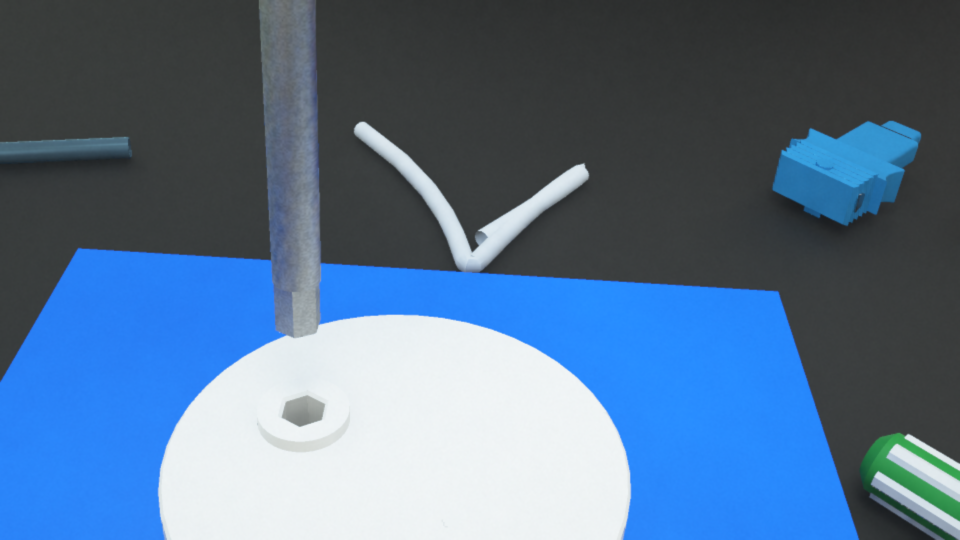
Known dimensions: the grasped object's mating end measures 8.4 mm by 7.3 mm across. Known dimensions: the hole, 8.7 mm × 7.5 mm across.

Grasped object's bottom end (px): [298, 327]
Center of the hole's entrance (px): [303, 408]
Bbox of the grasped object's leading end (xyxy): [279, 317, 316, 338]
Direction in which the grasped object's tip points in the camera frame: [-0.06, 0.86, 0.50]
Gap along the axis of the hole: 16.8 mm
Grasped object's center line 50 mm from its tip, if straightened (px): [283, 71]
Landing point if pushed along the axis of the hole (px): [302, 396]
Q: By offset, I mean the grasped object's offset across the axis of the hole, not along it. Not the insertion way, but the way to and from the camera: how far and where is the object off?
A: 3.2 mm too far from the camera
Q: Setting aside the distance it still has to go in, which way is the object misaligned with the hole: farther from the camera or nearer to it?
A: Farther
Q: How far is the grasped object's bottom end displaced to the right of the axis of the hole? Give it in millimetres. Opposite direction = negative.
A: -0.1
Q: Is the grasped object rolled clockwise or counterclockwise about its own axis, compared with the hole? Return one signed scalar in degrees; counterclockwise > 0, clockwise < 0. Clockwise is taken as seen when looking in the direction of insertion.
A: -1
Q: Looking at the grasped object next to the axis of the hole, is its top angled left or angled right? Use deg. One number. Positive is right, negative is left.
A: 1
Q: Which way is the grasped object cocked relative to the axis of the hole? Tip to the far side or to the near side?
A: Near side
